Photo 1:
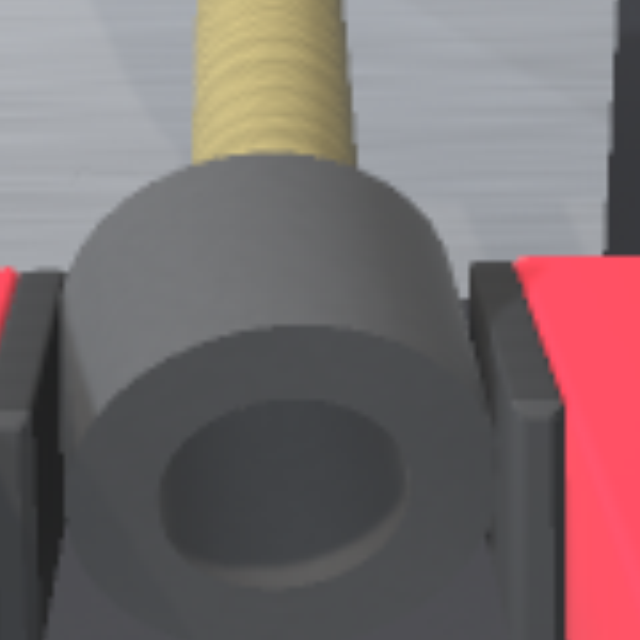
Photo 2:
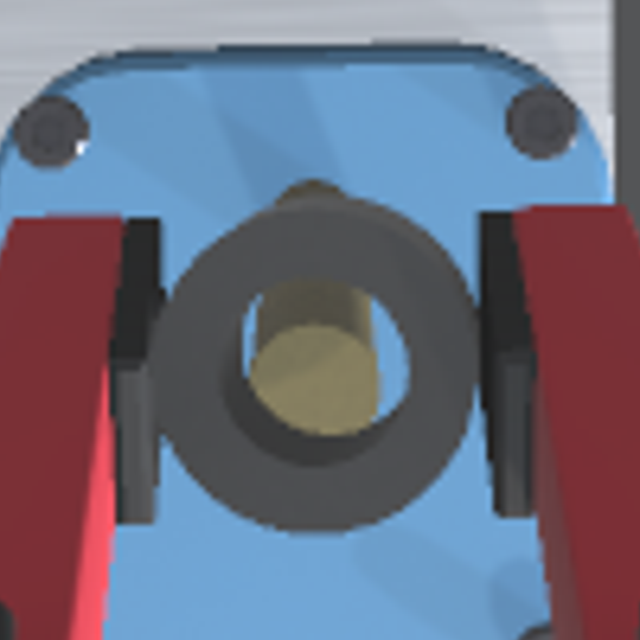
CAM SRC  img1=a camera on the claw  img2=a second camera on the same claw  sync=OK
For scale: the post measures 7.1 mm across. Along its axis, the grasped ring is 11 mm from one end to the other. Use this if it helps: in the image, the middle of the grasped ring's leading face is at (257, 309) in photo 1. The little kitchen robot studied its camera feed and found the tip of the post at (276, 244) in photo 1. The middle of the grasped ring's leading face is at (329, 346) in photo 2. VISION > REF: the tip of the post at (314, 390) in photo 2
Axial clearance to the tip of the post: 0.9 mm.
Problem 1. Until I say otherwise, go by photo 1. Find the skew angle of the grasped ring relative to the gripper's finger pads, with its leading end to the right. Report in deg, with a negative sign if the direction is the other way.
-5
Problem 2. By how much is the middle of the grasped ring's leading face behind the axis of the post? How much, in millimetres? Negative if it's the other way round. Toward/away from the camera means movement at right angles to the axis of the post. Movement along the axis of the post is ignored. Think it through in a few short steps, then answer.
Leading end at (257, 309), post at (276, 244)
Gap along the axis ≈ 0.9 mm
Pushed straight on, it lands at (257, 295)
Its miss has a component of 51.0 px away from the viewer
Scale that way ≈ 20.16 px/mm
Offset = 51.0 / 20.16 = 2.5 mm
So: 2.5
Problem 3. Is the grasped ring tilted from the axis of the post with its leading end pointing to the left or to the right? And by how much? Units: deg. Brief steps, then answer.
Leading end at (257, 309)
10 mm back along its center line: (282, 483)
If it were straight, that would be at (259, 472)
The difference has a component of 22.3 px to the right
At about 26.96 px/mm, that's 22.3 / 26.96 = 0.8 mm
Its tail end leans asin(0.8 / 10) = 5° that way, so its leading end points to the left
So: Left, 5°
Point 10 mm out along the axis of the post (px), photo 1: (281, 400)
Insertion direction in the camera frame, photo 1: [0.00, -0.44, 0.90]
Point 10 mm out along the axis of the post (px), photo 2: (314, 428)
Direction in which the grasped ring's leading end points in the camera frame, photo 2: [0.10, -0.04, 0.99]
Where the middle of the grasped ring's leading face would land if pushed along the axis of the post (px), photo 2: (329, 343)
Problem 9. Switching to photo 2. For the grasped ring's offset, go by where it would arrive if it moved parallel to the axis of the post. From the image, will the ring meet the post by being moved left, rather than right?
Yes
